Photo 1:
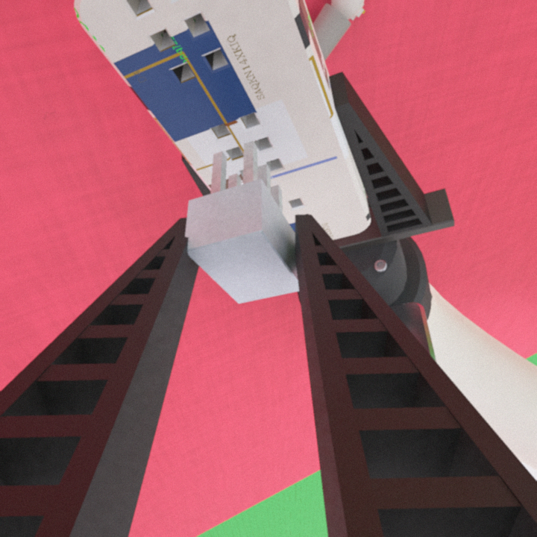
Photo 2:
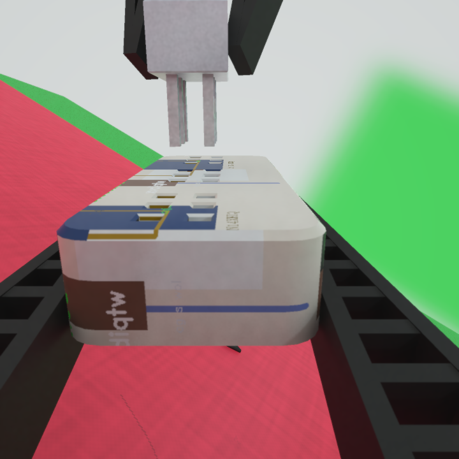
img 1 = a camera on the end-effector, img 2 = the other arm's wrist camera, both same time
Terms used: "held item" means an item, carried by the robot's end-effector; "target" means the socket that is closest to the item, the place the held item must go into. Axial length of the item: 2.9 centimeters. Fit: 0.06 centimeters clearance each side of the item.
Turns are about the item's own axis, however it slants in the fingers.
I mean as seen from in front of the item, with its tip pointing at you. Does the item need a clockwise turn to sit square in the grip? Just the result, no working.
no
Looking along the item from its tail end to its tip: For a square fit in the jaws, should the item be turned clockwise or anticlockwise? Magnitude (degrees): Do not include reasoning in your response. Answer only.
21 degrees clockwise
